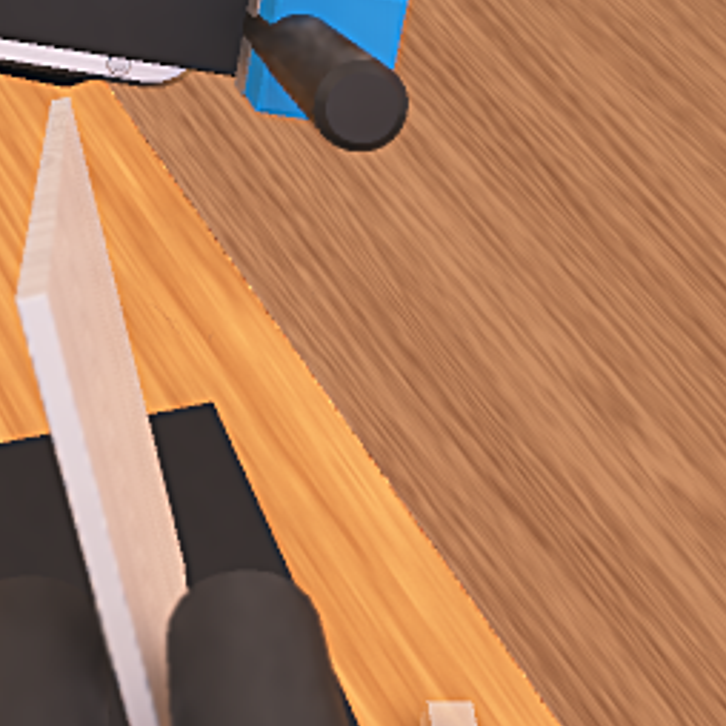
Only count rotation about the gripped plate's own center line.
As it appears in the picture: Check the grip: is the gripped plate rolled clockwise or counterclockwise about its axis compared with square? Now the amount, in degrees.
counterclockwise, 12 deg

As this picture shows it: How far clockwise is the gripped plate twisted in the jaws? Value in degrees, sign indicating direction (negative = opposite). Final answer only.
-12
